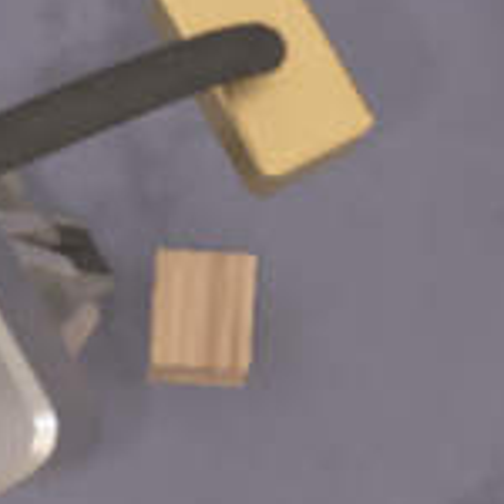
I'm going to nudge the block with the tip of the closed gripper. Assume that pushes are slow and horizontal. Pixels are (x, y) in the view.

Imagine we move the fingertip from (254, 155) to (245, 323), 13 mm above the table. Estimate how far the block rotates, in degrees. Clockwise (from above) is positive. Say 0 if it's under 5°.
57
